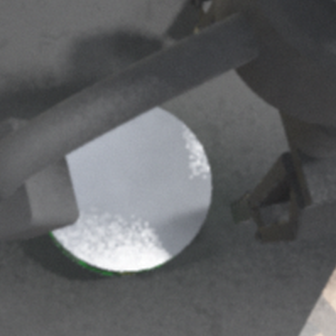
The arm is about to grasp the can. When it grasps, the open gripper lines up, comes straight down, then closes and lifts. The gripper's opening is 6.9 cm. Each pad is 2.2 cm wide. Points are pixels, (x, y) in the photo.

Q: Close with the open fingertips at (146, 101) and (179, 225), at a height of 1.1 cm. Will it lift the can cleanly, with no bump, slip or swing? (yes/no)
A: no
